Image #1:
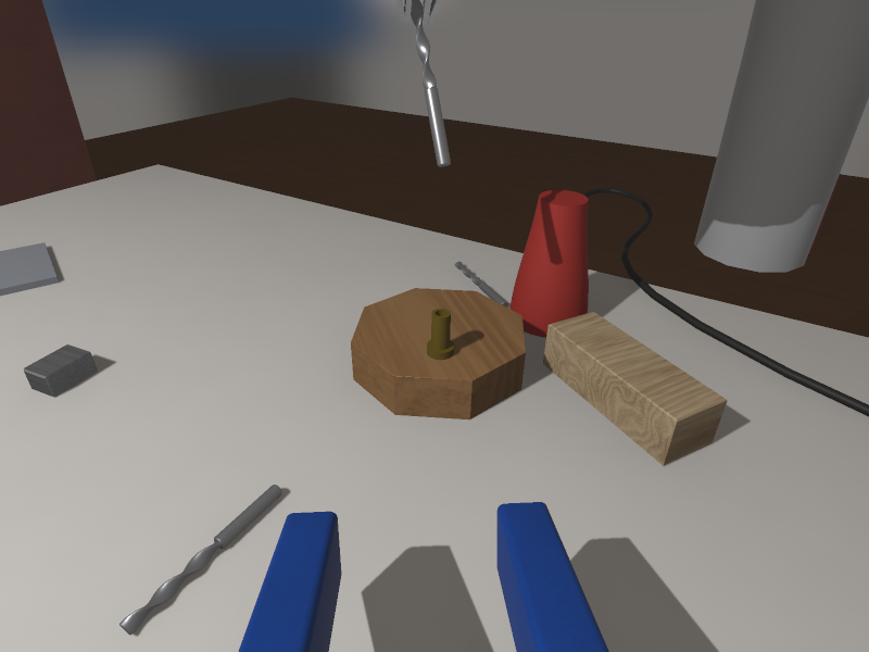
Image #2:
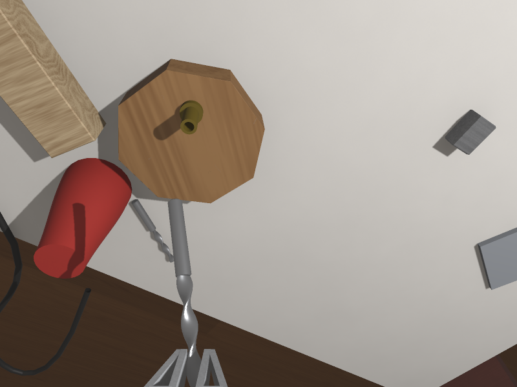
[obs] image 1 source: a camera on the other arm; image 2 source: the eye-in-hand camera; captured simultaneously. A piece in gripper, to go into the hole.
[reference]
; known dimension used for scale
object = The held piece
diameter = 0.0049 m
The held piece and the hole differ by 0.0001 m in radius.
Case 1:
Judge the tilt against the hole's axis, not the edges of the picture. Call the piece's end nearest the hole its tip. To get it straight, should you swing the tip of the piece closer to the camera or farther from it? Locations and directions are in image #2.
farther

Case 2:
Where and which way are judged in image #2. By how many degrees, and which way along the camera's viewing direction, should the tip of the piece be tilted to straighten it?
23° away from the camera

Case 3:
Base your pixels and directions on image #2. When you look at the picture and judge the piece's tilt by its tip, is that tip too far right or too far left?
The tip is too far left.

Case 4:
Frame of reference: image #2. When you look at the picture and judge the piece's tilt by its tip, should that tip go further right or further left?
The tip should go further right.

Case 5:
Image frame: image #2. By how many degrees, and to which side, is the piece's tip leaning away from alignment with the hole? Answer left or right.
15 degrees, left
